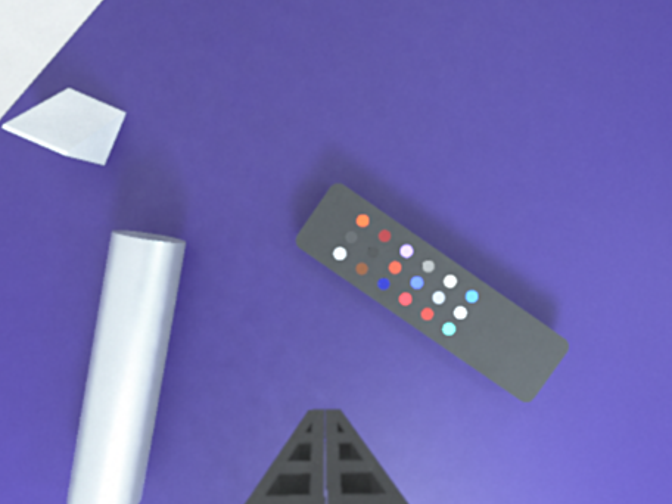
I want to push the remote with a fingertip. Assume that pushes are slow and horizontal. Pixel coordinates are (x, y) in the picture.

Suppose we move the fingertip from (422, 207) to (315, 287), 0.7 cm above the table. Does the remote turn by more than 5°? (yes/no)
yes

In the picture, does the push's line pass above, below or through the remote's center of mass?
Above it

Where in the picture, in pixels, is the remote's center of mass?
(429, 291)

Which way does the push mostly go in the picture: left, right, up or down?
left
